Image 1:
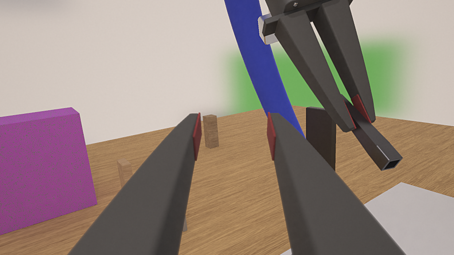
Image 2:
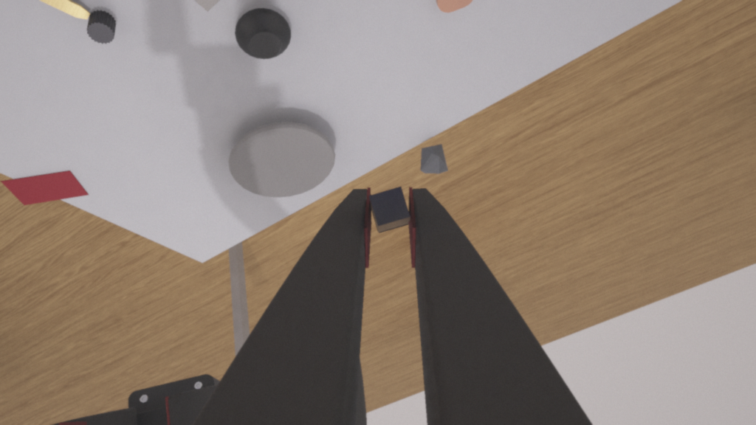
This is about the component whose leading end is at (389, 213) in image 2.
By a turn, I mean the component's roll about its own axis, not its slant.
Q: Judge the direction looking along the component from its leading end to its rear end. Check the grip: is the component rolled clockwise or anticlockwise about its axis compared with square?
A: clockwise

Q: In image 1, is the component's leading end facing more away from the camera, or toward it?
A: toward

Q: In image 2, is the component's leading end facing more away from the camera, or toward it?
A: away
